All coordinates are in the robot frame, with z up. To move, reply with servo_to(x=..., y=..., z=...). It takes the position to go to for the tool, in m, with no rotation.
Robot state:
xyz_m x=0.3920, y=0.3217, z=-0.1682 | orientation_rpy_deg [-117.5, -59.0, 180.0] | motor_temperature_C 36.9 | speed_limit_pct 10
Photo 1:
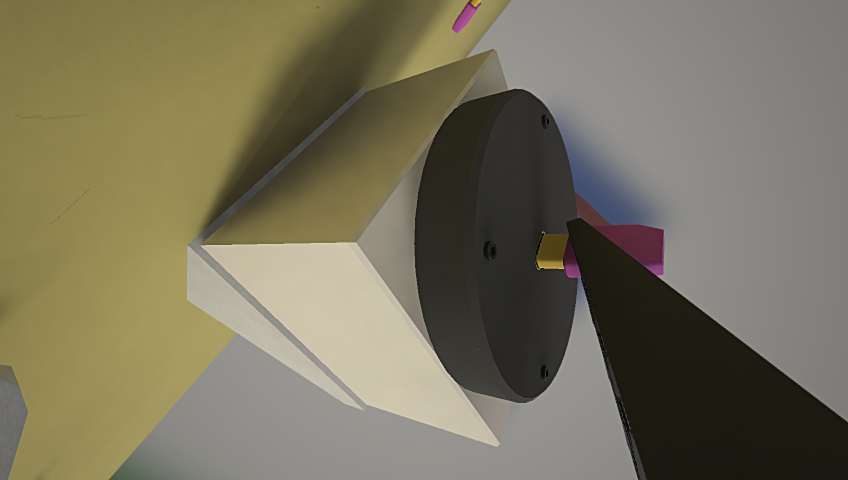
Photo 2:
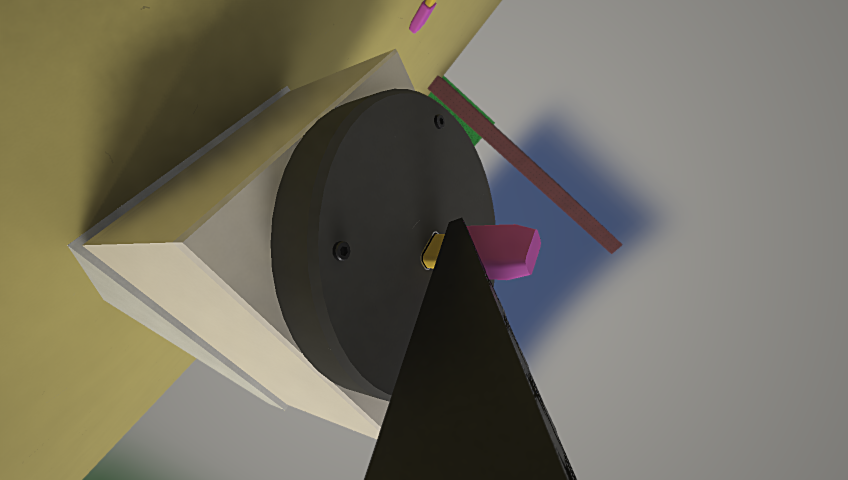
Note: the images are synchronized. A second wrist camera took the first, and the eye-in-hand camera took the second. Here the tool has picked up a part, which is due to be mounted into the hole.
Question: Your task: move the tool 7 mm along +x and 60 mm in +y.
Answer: servo_to(x=0.3990, y=0.3817, z=-0.1682)
